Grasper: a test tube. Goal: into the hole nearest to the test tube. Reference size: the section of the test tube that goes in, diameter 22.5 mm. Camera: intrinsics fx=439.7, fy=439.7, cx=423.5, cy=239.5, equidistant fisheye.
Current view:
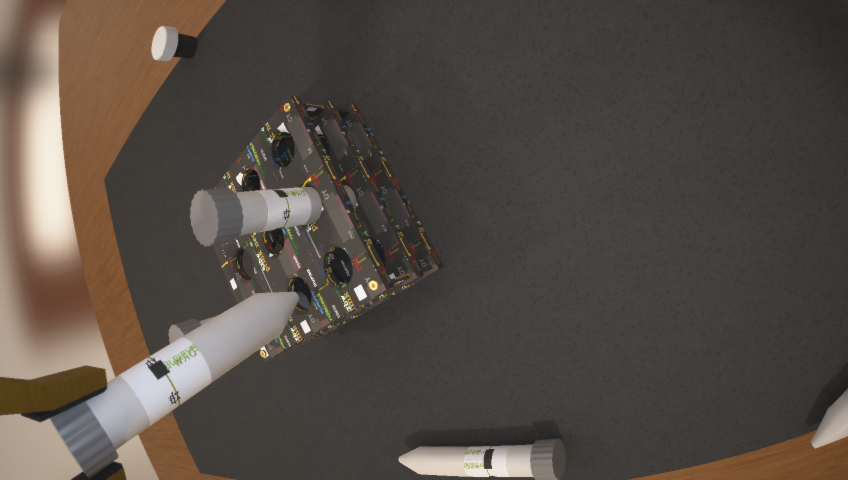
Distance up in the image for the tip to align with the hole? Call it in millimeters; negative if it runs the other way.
9.1
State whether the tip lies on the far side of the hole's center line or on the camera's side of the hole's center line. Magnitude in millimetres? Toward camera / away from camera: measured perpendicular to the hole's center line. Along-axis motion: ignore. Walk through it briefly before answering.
Tip at (295, 296), hole at (335, 267)
Gap along the axis ≈ 42.0 mm
Pushed straight in, it lands at (348, 279)
Its miss has a component of 9.1 px towards the camera
Scale that way ≈ 1.25 px/mm
Offset = 9.1 / 1.25 = 7.3 mm
Answer: camera's side, 7.3 mm
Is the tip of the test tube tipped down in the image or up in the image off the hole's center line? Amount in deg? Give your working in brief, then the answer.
Tip at (295, 296)
50 mm back along its center line: (219, 344)
If it were straight, that would be at (212, 323)
The difference has a component of 23.2 px down in the image
At about 2.33 px/mm, that's 23.2 / 2.33 = 10.0 mm
Its tail end leans asin(10.0 / 50) = 12° that way, so its tip points up in the image
Answer: up, 12 degrees
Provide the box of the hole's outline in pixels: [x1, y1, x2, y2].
[321, 247, 350, 286]
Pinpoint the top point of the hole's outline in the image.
(329, 248)
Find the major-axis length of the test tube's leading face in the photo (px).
11 px
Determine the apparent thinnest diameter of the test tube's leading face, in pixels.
7 px
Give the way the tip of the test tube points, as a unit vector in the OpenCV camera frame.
[0.47, -0.34, 0.82]
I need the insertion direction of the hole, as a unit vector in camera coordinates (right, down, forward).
[0.51, -0.14, 0.85]
